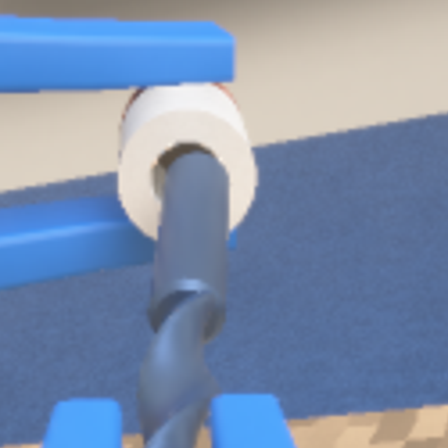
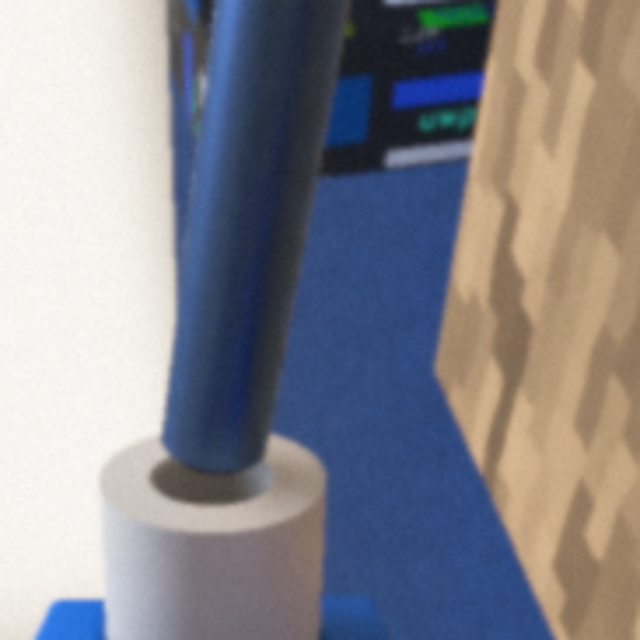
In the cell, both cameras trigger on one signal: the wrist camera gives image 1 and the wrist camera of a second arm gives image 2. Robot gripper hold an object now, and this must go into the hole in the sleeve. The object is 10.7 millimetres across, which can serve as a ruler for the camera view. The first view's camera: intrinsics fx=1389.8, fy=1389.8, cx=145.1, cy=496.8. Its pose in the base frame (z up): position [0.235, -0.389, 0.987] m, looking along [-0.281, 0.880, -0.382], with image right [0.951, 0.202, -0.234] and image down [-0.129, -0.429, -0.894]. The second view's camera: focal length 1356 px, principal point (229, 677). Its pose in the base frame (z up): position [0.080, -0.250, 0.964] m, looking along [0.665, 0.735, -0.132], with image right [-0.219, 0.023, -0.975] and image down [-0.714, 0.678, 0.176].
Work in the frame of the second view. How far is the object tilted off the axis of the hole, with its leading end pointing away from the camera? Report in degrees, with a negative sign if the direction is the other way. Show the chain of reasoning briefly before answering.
If it were straight, the object would be seen about 64° from end-on
It's seen about 60° from end-on
Its rear end leans 64 - 60 = 4° towards the camera, so its leading end points away from the camera
=> 4
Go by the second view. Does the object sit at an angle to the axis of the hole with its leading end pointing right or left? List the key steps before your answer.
Leading end at (211, 452)
30 mm back along its center line: (259, 151)
If it were straight, that would be at (209, 140)
The difference has a component of 49.3 px right
At about 11.54 px/mm, that's 49.3 / 11.54 = 4.3 mm
Its rear end leans asin(4.3 / 30) = 8° that way, so its leading end points left
=> left
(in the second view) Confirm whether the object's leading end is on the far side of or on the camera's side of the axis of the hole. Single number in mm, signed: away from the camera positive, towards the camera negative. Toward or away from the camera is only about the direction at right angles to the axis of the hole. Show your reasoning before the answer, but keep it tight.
The second view: leading end at (211, 452), hole at (211, 476)
The first view: leading end at (197, 181), hole at (186, 179)
Let g be the gap along the axis, d the offset away from the second view's camera, and s the offset to the right in the second view
s ≈ 0.0 mm
In the second view it looks 2.4 mm out along the axis: 0.89 g + 0.46 d = 2.4
In the first view it looks 1.7 mm across the axis (right is positive): 1.0 d - 0.08 s = 1.7
Solving: g = 1.8 mm, d = 1.7 mm
=> 1.7
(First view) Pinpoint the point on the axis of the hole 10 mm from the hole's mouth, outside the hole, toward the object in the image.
(188, 195)
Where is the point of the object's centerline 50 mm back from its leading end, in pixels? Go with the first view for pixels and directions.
(185, 328)
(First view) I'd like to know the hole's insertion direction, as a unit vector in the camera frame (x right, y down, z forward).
[0.00, -0.46, 0.89]
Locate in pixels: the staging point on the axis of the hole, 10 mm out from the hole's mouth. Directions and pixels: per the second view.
(211, 382)
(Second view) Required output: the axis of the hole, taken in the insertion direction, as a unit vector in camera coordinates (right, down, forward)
[0.00, 0.81, 0.58]
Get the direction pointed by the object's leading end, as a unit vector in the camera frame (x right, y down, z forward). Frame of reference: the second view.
[-0.14, 0.76, 0.63]
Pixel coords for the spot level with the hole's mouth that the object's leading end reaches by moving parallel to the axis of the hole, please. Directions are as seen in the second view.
(211, 468)
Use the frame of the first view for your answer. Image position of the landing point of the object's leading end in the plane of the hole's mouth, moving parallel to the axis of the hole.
(197, 178)
